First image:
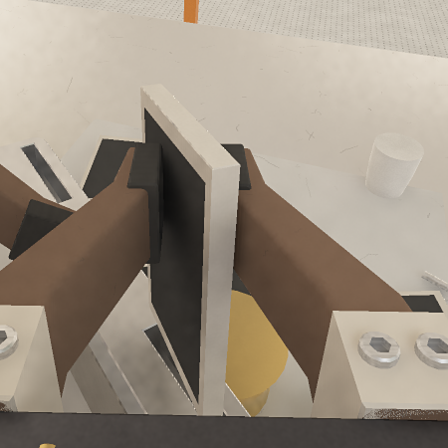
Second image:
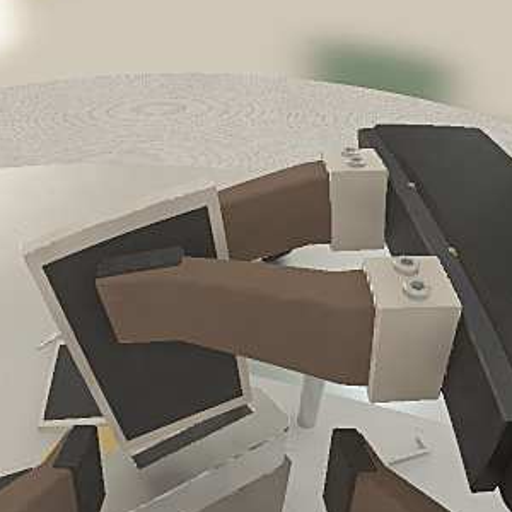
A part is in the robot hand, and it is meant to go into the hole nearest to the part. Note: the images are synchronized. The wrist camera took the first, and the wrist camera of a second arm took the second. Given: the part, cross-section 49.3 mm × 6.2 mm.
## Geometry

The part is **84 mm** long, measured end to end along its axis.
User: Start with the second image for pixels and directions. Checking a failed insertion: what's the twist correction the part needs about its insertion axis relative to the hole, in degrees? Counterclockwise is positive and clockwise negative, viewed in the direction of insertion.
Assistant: 12°
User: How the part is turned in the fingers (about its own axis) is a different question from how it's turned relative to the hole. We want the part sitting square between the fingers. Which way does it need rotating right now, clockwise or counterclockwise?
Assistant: It needs rotating clockwise, by 22°.
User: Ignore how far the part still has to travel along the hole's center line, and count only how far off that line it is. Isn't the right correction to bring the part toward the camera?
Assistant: No
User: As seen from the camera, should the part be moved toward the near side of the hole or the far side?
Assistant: far
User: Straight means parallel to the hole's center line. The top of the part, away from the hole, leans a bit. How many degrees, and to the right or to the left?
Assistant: 9° to the left
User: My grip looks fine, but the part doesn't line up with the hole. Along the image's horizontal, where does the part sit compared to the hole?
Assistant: To the left of it.
